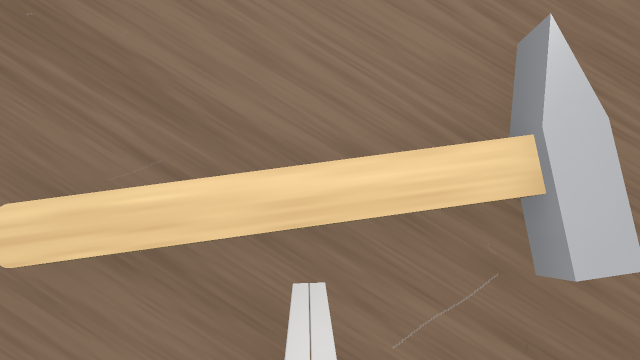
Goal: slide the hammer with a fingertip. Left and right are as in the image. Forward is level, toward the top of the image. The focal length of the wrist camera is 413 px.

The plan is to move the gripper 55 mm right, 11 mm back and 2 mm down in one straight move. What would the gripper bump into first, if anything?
Nothing

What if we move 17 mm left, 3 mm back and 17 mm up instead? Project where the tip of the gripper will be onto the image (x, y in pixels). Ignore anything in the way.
[251, 318]
